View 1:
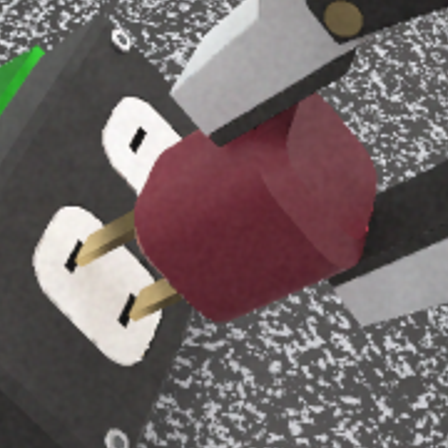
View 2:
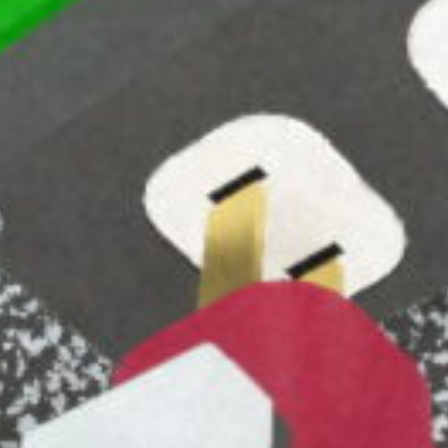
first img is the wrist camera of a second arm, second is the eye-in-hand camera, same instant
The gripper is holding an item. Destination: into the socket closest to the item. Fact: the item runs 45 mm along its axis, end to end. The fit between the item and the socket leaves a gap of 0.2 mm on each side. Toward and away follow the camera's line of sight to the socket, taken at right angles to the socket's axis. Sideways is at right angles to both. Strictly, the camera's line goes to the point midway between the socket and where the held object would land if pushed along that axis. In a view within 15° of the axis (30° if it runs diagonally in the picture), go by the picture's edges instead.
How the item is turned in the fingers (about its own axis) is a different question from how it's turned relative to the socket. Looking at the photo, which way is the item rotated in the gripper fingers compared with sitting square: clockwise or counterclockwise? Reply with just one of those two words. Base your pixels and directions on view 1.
counterclockwise
